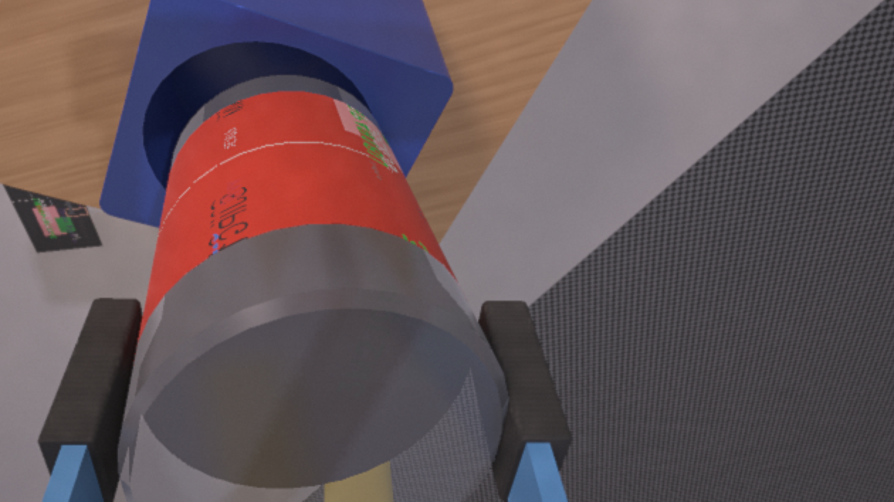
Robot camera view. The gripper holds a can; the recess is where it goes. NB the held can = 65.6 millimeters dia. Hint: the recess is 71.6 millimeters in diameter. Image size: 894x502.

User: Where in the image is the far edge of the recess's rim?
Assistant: [252, 231]
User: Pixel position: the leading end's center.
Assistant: [282, 173]
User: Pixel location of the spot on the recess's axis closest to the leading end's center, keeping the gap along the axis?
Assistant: [259, 159]
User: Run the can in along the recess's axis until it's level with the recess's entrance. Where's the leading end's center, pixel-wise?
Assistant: [283, 160]
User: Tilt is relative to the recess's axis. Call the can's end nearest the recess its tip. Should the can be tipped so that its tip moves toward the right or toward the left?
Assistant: Its tip should move toward the right.
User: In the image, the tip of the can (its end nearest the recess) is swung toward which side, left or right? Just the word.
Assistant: left
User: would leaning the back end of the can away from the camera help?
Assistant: yes
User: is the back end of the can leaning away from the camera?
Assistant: no
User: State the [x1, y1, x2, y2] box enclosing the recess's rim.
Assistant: [143, 41, 376, 232]
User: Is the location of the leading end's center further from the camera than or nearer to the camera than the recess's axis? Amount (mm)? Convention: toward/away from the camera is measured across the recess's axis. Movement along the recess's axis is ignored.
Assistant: 5 mm further
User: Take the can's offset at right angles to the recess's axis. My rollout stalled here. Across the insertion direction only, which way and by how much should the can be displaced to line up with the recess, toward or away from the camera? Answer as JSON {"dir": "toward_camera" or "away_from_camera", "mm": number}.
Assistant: {"dir": "toward_camera", "mm": 5}
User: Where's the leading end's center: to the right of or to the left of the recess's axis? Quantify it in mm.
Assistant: 7 mm right
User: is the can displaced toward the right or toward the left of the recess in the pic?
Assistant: toward the right
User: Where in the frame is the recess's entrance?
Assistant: [261, 146]
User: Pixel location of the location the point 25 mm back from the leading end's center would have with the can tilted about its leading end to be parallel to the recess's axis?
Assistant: [278, 231]
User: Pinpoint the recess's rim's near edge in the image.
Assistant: [271, 42]
